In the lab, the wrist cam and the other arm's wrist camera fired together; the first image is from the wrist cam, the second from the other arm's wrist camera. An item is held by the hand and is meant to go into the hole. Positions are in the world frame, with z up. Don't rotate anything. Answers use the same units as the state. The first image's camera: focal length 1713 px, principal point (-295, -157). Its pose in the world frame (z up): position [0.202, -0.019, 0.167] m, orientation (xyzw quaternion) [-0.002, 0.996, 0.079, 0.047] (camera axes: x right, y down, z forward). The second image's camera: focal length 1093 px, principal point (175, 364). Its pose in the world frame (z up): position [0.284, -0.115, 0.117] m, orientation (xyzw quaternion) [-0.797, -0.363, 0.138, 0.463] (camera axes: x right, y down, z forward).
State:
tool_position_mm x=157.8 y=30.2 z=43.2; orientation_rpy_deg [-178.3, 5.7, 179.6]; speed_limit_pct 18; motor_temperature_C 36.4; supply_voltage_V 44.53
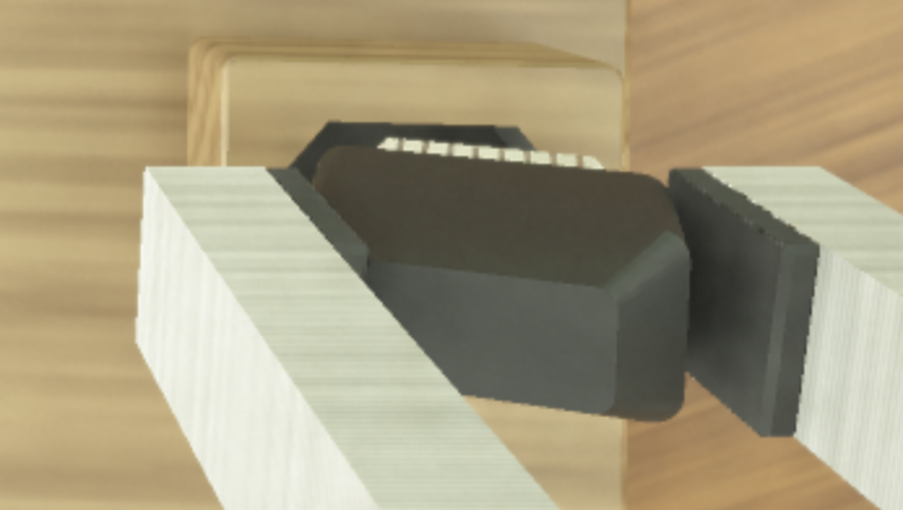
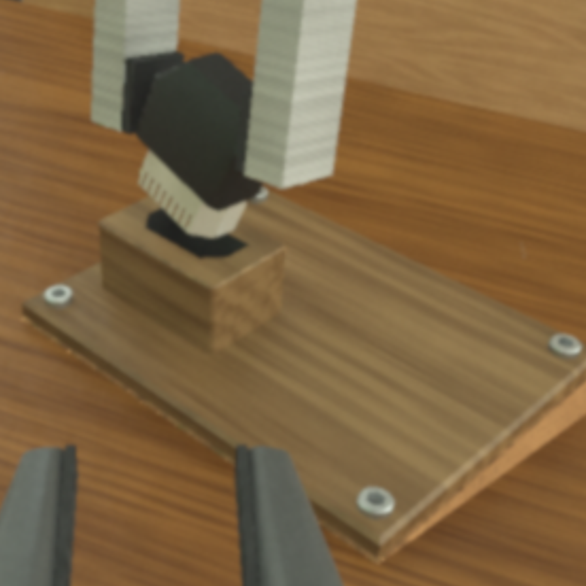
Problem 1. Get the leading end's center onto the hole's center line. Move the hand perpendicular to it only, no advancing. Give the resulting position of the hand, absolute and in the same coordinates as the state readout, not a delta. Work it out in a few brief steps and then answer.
Now at x=157.8 y=30.2 z=43.2
Move by x=3.4 y=-0.5 z=-0.1
x: 157.8 + 3.4 = 161.2
y: 30.2 - 0.5 = 29.7
z: 43.2 - 0.1 = 43.1
=> x=161.2 y=29.7 z=43.1
